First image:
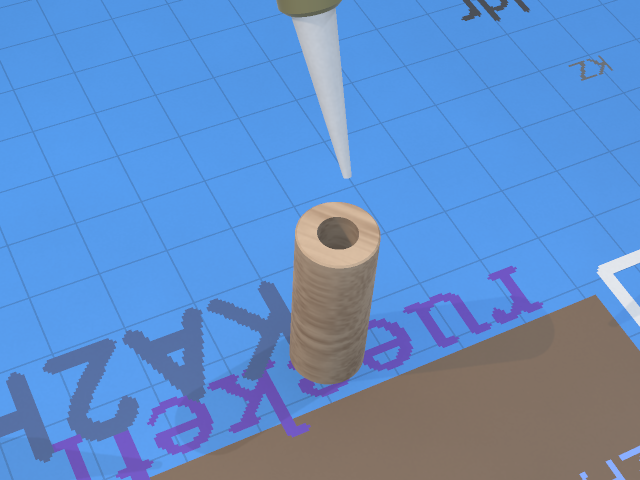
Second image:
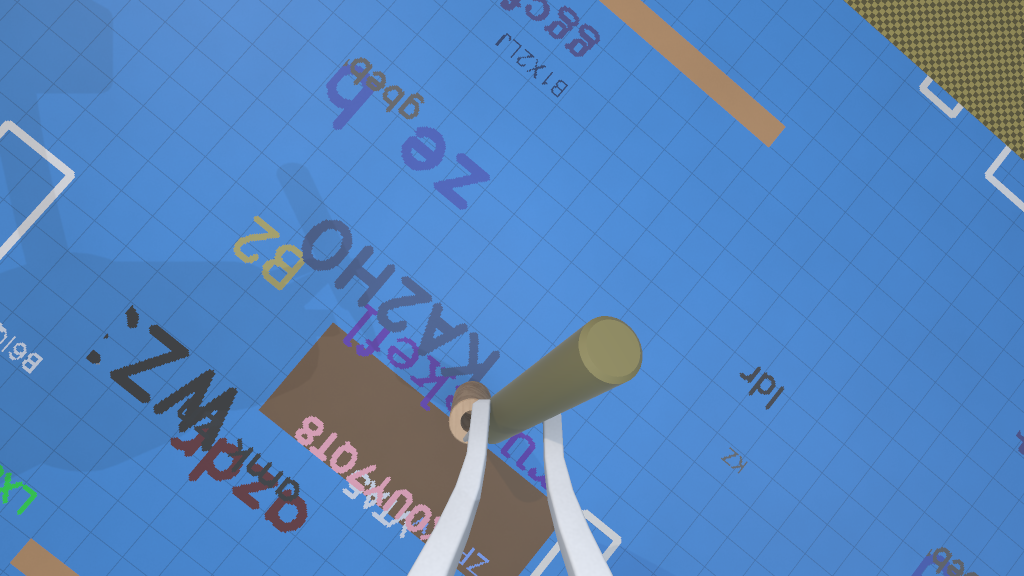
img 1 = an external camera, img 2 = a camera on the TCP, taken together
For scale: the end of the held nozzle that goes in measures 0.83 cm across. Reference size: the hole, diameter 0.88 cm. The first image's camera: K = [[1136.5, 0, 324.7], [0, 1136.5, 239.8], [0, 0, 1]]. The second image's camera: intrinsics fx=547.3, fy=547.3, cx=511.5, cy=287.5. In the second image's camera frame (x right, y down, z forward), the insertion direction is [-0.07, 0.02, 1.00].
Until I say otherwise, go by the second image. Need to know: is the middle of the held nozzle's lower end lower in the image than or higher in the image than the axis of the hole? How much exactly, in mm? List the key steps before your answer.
Tip at [465, 439], hole at [471, 421]
Gap along the axis ≈ 20.5 mm
Pushed straight in, it lands at [466, 425]
Its miss has a component of 4.1 px down in the image
Scale that way ≈ 2.59 px/mm
Offset = 4.1 / 2.59 = 1.6 mm
Answer: lower, 1.6 mm
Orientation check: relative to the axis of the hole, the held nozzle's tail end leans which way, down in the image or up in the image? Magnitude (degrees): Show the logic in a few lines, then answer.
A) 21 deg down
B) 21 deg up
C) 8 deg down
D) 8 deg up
Tip at [465, 439]
50 mm back along its center line: [506, 414]
If it were straight, that would be at [461, 488]
The difference has a component of 68.9 px up in the image
At about 3.79 px/mm, that's 68.9 / 3.79 = 18.2 mm
Its tail end leans asin(18.2 / 50) = 21° that way, so its tip points down in the image
Answer: B
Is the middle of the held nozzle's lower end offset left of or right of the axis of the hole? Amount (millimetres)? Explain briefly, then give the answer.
Tip at [465, 439], hole at [471, 421]
Gap along the axis ≈ 20.5 mm
Pushed straight in, it lands at [466, 425]
Its miss has a component of 5.7 px left
Scale that way ≈ 2.58 px/mm
Offset = 5.7 / 2.58 = 2.2 mm
Answer: left, 2.2 mm
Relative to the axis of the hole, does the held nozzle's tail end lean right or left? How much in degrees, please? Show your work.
Tip at [465, 439]
50 mm back along its center line: [506, 414]
If it were straight, that would be at [461, 488]
The difference has a component of 44.6 px right
At about 3.77 px/mm, that's 44.6 / 3.77 = 11.8 mm
Its tail end leans asin(11.8 / 50) = 14° that way, so its tip points left
Answer: right, 14 deg
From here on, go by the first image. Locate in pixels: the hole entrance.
[338, 233]
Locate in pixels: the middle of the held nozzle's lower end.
[347, 176]
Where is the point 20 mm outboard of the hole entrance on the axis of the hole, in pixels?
[344, 168]
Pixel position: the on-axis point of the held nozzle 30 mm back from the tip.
[317, 29]
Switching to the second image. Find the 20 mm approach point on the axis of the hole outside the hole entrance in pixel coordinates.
[471, 434]
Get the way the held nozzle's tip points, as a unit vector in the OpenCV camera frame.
[-0.30, 0.38, 0.88]
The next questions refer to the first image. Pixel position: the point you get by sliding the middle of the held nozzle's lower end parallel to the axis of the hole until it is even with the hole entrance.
[340, 243]
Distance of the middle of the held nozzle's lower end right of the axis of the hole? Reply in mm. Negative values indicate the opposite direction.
0.8
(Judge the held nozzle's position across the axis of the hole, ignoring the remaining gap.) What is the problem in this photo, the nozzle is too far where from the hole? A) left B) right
B
